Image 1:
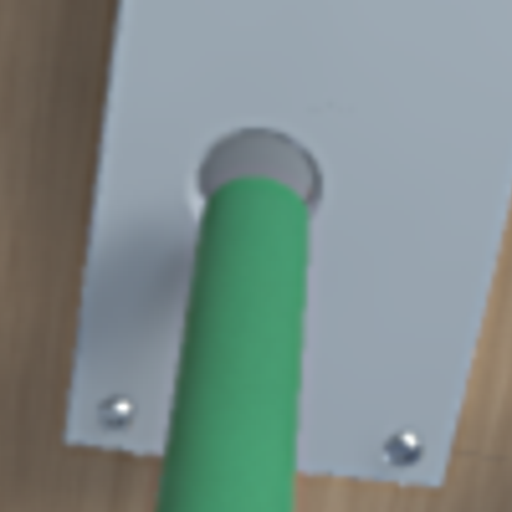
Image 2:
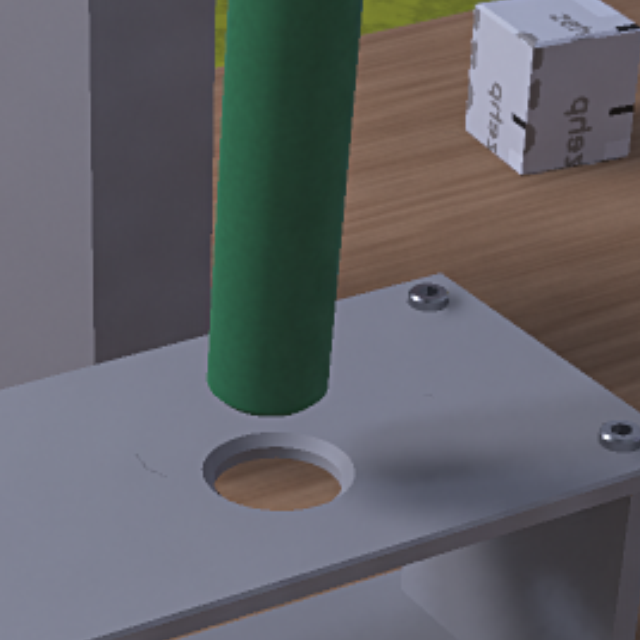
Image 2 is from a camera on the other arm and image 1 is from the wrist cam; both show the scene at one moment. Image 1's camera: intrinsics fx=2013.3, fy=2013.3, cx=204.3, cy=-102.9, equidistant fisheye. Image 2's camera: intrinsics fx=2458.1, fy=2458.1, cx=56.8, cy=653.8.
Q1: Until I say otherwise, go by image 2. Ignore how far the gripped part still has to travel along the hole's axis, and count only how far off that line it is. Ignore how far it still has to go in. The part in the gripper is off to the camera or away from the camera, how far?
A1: To the camera, 1 mm.
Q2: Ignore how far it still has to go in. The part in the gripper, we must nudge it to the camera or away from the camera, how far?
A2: Away from the camera, 1 mm.
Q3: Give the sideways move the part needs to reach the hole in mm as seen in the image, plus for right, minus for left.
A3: +1 mm
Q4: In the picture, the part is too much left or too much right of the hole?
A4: Too much left
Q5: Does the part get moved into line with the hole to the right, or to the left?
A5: right
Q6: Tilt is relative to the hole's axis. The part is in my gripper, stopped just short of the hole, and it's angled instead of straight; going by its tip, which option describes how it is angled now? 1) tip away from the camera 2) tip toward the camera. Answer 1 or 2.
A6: 1
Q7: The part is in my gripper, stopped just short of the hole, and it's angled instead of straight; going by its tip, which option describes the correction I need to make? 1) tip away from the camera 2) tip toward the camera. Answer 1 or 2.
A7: 2
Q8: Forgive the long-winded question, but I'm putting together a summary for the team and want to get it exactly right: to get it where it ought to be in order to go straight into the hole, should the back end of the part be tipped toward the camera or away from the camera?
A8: Away
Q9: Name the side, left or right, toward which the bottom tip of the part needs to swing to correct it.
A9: right
